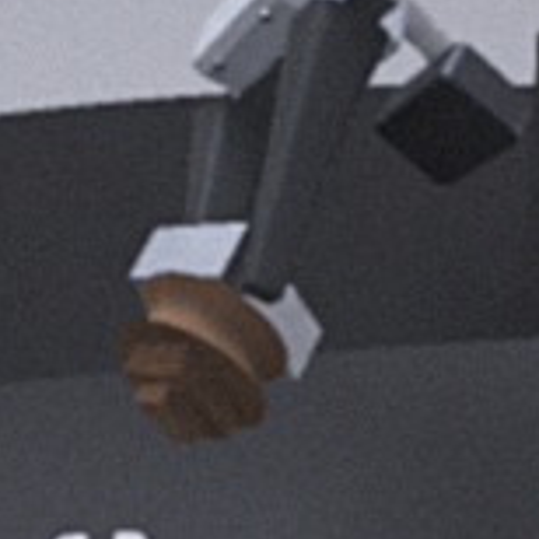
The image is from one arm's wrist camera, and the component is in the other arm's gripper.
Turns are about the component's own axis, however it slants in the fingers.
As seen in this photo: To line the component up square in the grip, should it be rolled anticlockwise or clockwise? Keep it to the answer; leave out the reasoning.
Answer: Anticlockwise
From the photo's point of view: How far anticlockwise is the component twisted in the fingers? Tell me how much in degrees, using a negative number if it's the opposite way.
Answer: -28
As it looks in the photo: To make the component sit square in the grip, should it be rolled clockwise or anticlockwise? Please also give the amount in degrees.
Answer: Anticlockwise, 28°
